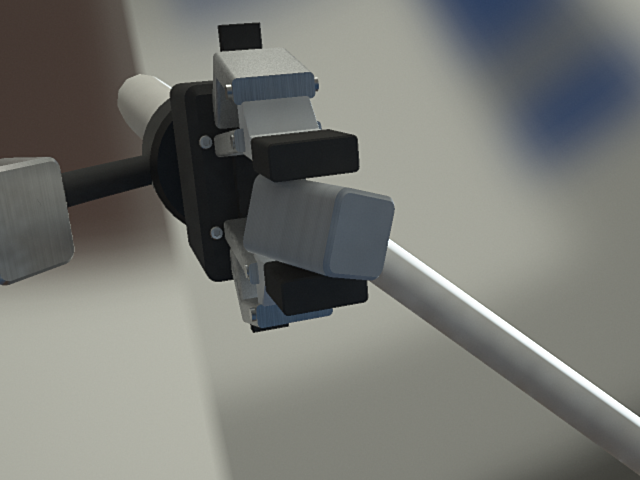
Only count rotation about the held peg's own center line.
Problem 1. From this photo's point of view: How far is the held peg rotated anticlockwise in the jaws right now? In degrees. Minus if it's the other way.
-19
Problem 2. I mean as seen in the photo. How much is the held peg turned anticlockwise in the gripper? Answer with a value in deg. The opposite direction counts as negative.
-19
